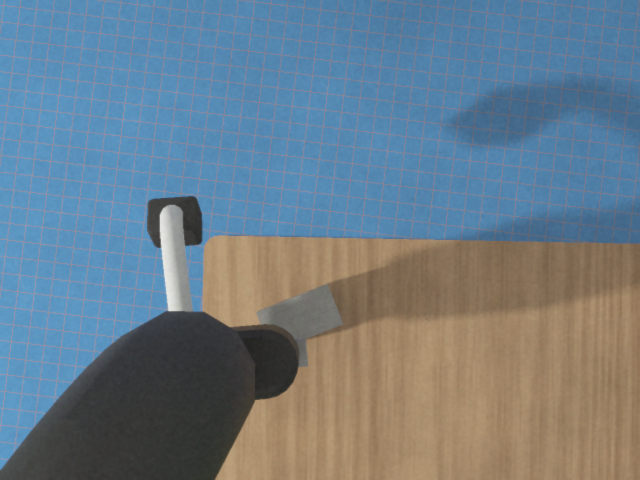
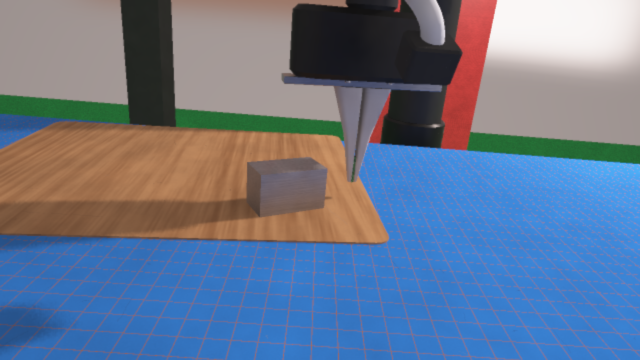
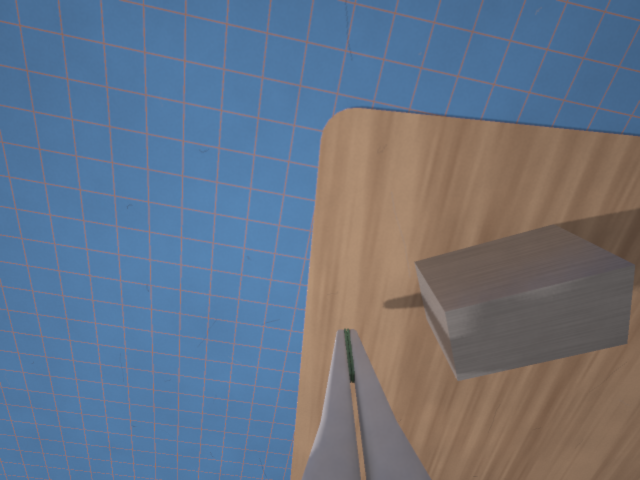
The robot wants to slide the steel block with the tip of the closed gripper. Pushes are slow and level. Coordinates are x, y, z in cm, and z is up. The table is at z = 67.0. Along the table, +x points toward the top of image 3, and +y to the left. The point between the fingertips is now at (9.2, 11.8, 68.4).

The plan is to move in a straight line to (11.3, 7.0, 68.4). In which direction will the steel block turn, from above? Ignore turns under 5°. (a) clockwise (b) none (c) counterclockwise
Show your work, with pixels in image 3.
The push goes from (346, 332) to (473, 289).
In image 3, it goes mostly right.
The center of mass is at (508, 298). Projected to the push's height, it's at (503, 293).
The push's line passes above the center of mass.
Pushing right, above the center of mass, turns it clockwise.
Answer: a

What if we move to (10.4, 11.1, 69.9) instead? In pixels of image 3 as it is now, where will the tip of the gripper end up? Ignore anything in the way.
(372, 336)
